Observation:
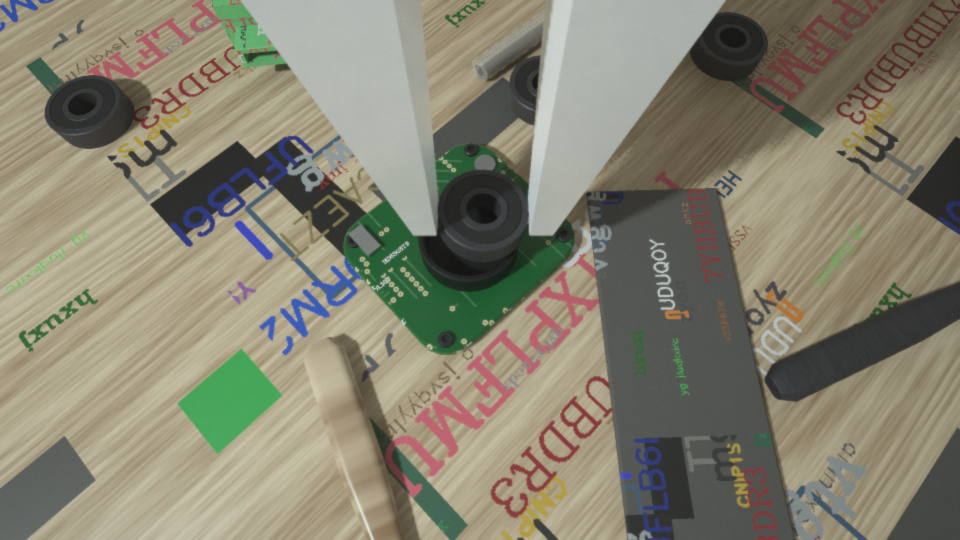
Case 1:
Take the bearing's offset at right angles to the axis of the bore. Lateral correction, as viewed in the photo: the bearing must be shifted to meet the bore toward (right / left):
Left
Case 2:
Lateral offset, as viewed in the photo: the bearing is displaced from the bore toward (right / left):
Right
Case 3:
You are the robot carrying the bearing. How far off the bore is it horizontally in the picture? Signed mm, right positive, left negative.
+3.8 mm
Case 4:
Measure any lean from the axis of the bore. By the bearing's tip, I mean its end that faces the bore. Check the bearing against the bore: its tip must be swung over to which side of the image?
Right
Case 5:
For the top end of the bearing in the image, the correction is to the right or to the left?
left
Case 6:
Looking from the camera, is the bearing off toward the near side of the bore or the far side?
Far side
